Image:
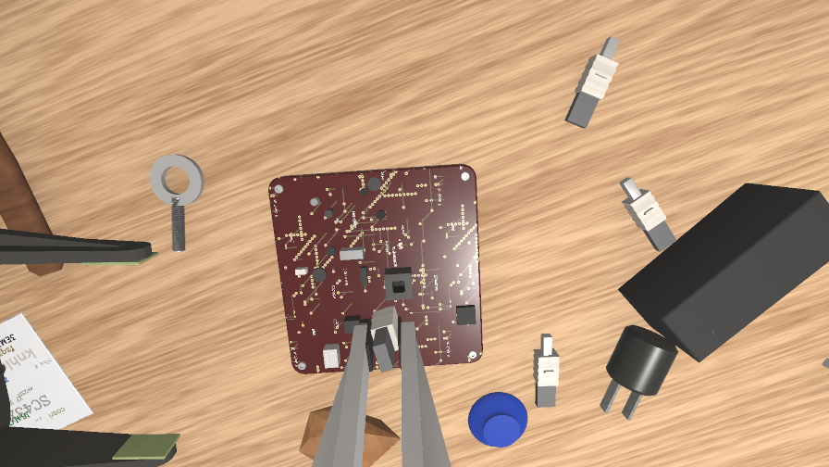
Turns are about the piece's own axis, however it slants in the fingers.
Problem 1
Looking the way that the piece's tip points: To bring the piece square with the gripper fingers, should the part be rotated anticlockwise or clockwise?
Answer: Clockwise
